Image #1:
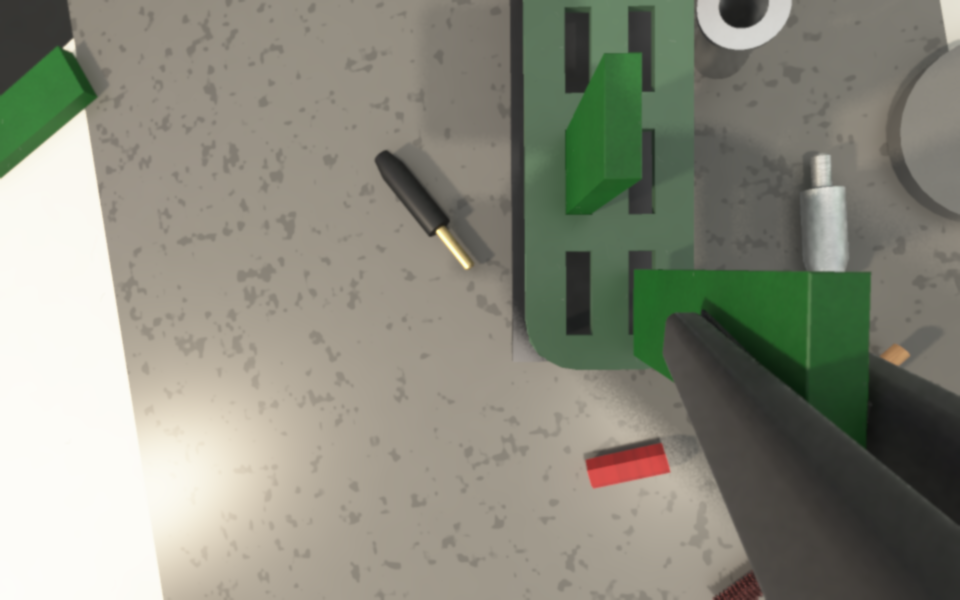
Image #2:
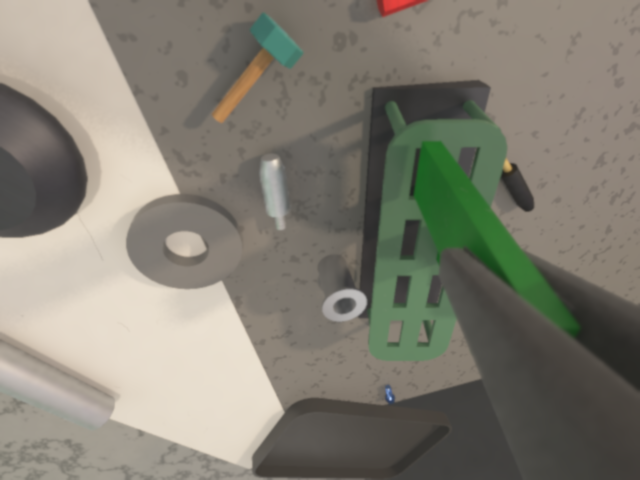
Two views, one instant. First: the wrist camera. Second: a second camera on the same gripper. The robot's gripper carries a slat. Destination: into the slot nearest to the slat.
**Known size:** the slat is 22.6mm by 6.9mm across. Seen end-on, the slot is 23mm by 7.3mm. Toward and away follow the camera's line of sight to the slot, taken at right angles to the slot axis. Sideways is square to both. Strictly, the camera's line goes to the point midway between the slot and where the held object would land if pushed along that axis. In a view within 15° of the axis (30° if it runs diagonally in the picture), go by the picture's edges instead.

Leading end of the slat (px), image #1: (646, 312)
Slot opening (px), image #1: (641, 292)
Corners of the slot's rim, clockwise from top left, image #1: (628, 250), (655, 250), (655, 334), (628, 335)
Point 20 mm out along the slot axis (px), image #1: (664, 293)
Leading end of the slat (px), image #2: (426, 169)
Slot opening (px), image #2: (421, 175)
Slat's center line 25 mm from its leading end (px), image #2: (445, 203)
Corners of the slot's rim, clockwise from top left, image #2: (415, 147), (435, 147), (425, 199), (408, 200)
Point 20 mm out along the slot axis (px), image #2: (432, 201)
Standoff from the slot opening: 5 mm
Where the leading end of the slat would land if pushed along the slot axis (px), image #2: (423, 163)
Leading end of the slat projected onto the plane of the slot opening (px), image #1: (641, 311)

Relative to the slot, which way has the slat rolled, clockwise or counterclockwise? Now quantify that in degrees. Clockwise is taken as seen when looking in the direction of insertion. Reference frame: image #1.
0°

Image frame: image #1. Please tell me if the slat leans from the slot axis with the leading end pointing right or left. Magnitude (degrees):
1° right

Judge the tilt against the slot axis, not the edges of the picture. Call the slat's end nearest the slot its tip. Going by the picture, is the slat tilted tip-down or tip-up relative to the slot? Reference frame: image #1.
tip-up

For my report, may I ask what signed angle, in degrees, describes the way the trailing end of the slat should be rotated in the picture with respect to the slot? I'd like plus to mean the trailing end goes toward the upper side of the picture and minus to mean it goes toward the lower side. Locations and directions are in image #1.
+2°

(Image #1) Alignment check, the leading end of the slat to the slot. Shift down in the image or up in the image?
Up

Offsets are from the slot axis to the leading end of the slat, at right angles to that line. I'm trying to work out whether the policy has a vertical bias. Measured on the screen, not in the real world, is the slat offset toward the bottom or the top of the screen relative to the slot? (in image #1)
Bottom

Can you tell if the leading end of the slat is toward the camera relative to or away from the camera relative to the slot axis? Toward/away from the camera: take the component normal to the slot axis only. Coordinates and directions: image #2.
Toward

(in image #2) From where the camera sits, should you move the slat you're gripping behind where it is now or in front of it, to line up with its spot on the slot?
Behind

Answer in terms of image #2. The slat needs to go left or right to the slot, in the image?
Left

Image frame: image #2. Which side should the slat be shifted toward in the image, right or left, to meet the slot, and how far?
Left, 3 mm
